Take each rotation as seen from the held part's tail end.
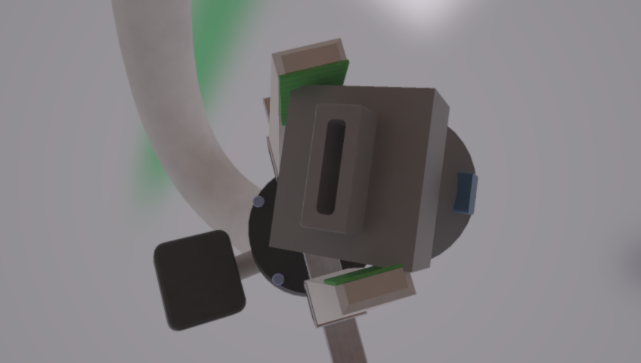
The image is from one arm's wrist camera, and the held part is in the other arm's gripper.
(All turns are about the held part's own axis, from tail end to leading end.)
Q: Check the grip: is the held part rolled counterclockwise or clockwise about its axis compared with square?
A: counterclockwise
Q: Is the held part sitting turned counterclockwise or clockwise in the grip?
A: counterclockwise
